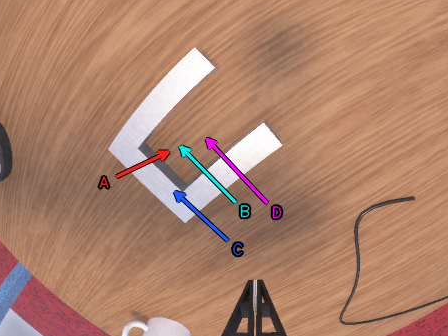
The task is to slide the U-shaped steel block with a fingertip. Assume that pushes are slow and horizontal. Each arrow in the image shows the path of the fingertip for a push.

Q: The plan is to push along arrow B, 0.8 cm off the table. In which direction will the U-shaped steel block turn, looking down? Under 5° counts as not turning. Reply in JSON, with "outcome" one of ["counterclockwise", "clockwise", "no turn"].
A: {"outcome": "no turn"}
